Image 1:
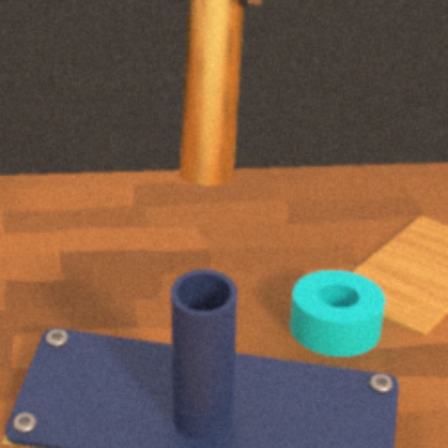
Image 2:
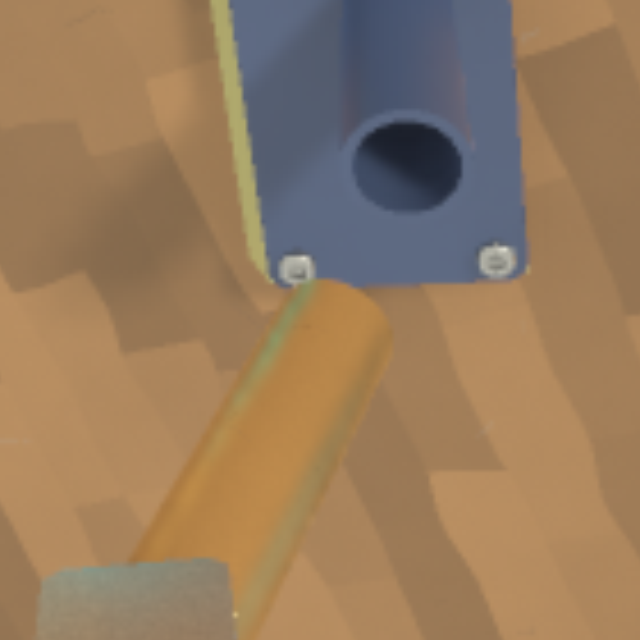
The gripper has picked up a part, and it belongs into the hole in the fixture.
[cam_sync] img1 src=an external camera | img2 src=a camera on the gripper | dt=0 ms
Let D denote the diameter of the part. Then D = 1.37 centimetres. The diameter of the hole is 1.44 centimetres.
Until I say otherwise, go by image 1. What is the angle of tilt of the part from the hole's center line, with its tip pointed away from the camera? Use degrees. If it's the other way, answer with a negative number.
-18
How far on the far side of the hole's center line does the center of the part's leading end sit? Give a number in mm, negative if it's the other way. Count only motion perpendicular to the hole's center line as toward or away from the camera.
9.2
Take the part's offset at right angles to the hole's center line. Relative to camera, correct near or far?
Near
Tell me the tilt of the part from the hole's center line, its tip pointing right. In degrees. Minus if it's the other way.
-3
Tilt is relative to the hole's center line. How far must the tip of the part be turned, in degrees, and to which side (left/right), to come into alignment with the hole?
3 degrees, right
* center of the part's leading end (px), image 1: [206, 176]
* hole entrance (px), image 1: [204, 292]
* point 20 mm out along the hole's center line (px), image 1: [204, 235]
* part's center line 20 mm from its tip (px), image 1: [210, 99]
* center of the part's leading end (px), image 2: [336, 328]
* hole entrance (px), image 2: [406, 167]
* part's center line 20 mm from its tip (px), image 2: [273, 446]
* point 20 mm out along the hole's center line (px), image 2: [412, 255]
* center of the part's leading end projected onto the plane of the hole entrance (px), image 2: [338, 179]
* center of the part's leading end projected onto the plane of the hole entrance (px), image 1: [205, 268]
